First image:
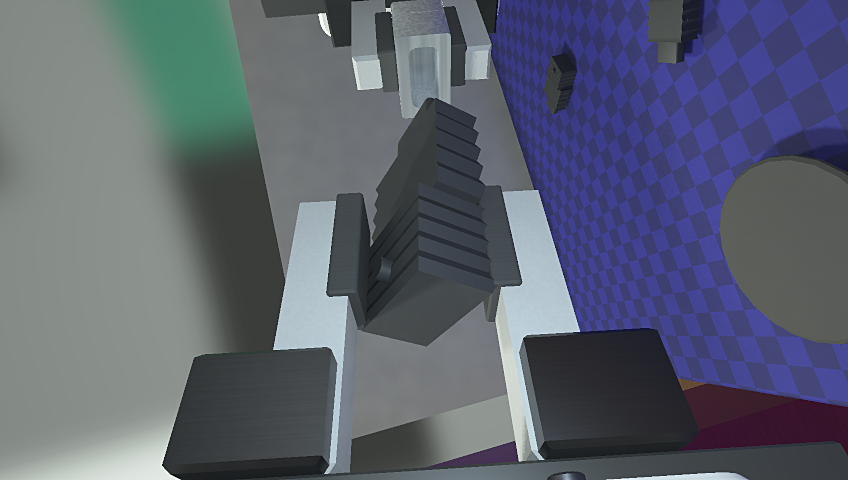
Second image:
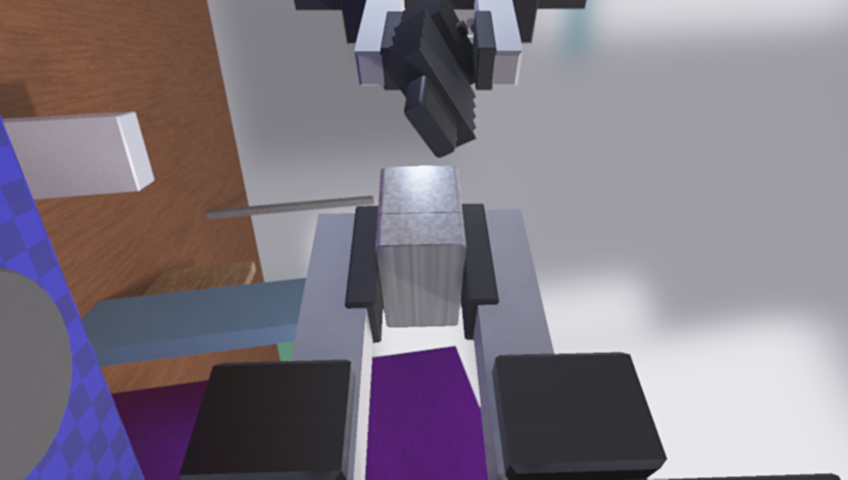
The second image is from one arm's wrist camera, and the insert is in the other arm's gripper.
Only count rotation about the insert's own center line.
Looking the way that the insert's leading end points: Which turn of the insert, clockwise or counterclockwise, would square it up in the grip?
Counterclockwise
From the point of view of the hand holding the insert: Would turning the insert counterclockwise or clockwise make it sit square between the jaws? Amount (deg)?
31° counterclockwise
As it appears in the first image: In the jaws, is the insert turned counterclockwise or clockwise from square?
Clockwise
